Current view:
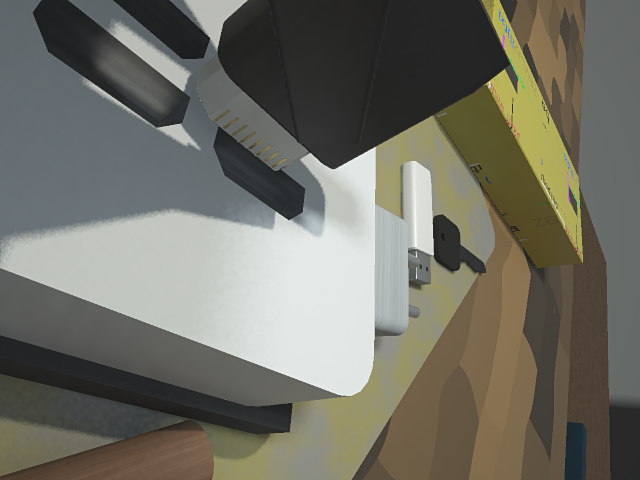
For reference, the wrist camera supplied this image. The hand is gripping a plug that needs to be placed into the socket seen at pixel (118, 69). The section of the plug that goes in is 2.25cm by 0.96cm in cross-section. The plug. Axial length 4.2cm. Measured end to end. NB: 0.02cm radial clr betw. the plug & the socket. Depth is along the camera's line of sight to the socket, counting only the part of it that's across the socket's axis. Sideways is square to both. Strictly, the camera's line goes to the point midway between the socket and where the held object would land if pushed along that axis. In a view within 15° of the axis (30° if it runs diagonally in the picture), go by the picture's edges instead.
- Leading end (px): (245, 128)
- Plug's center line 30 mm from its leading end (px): (389, 27)
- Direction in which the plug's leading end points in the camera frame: [-0.79, 0.36, 0.50]
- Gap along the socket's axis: 2 mm
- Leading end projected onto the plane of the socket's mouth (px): (238, 132)
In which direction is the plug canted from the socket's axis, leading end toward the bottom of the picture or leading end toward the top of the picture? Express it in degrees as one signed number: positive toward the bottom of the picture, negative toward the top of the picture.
1
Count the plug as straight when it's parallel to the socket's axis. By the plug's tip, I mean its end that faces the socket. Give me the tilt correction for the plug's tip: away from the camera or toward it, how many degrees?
Away from the camera, 6°
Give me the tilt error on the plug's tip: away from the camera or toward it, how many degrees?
Toward the camera, 6°
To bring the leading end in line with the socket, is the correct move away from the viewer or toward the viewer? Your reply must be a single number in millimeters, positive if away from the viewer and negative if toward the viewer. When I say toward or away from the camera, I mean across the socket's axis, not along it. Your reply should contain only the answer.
-14
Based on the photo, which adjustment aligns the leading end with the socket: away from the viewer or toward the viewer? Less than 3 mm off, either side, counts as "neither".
Toward
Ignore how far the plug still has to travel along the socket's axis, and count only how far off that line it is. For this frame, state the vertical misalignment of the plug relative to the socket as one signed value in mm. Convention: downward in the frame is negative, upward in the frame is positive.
-18 mm
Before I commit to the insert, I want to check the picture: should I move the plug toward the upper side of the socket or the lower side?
Move it toward the upper side in the picture.
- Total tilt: 6°
